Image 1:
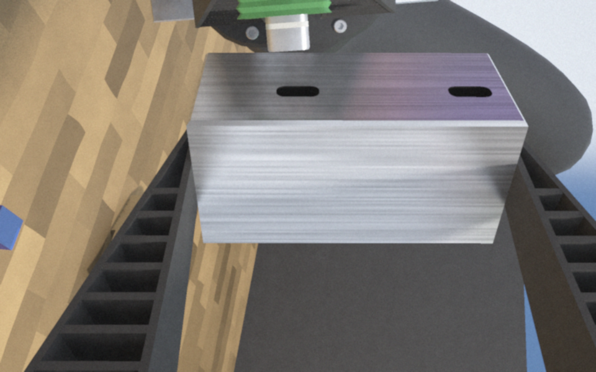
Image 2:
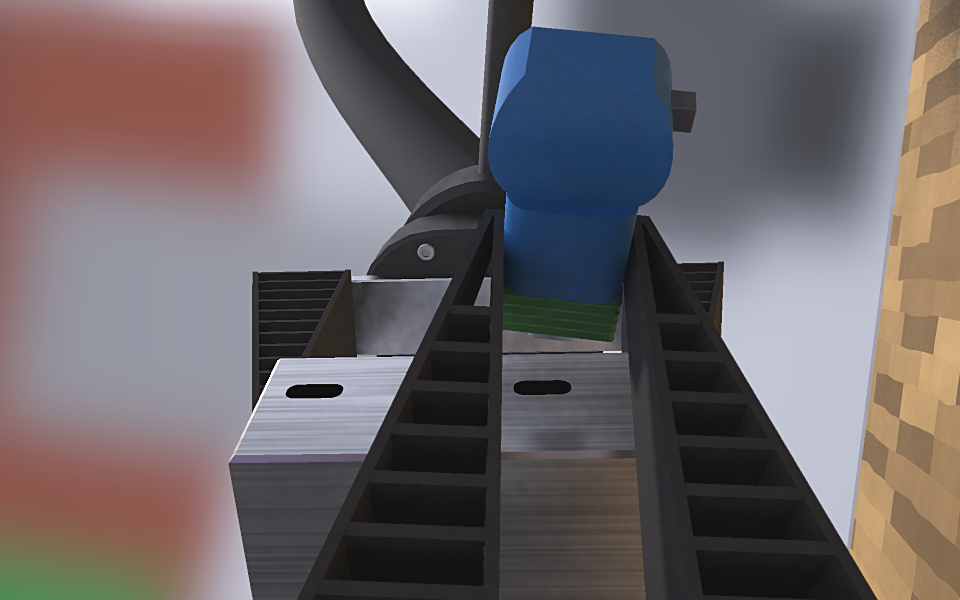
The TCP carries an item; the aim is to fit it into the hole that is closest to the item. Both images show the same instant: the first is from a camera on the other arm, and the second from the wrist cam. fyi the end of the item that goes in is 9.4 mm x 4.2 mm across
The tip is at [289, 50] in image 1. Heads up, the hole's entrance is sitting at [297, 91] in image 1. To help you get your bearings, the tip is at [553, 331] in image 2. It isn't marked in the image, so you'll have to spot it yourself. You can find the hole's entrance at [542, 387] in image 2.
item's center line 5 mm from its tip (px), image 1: [287, 27]
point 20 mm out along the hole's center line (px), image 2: [541, 285]
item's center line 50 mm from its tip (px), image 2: [585, 94]
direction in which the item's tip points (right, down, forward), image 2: [-0.03, 0.66, 0.75]
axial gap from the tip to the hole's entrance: 11 mm
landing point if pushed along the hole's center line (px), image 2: [553, 385]
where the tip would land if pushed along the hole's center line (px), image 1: [289, 92]
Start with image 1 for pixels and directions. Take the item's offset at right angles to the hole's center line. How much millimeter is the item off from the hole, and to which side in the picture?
2 mm to the left
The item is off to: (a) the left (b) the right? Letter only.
a
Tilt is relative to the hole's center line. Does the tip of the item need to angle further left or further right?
Further left
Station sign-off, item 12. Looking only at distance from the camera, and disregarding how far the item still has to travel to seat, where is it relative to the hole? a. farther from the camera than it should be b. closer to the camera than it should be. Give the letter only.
b
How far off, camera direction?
1 mm too close to the camera.
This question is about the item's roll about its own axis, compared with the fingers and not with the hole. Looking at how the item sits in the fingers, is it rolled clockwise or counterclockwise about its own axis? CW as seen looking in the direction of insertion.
clockwise
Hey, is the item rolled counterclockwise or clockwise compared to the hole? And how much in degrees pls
clockwise, 5.5°
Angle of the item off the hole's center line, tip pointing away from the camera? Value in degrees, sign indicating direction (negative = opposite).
-23.8
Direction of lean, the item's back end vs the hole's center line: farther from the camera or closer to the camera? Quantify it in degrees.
farther, 23.8°
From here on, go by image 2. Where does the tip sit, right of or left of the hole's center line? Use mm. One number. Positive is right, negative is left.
2
